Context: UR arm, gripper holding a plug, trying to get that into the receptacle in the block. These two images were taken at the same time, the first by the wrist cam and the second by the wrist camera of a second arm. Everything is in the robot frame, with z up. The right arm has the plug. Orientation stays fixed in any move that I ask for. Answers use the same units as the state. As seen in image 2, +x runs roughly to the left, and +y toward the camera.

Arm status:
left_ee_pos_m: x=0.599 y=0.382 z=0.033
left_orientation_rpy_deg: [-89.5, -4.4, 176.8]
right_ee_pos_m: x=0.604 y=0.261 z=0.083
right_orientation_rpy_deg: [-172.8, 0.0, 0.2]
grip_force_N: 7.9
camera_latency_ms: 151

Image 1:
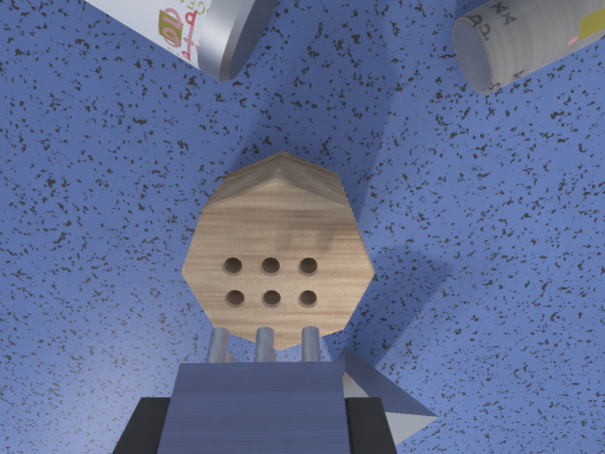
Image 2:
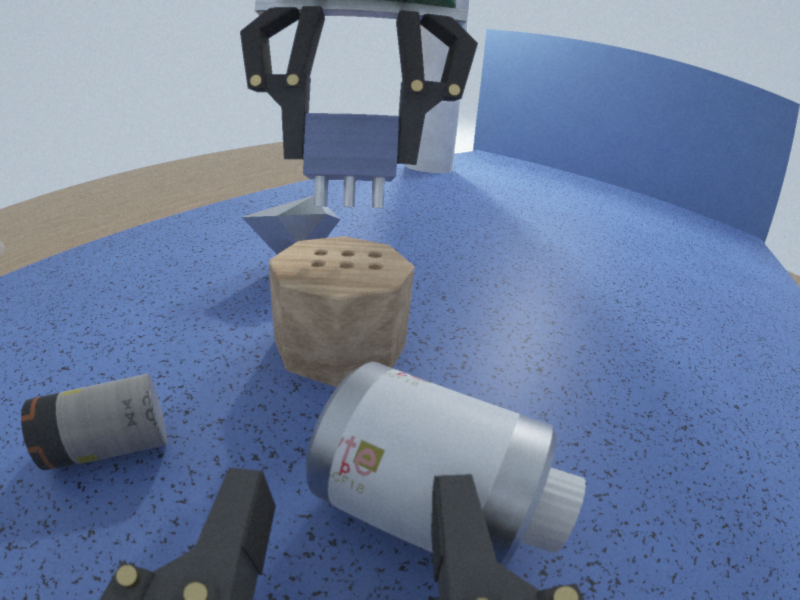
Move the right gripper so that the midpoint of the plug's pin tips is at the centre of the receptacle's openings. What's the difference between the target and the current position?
x=0.000 y=0.007 z=-0.021
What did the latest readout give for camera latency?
151 ms
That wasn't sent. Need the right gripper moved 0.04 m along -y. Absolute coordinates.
x=0.604 y=0.221 z=0.083
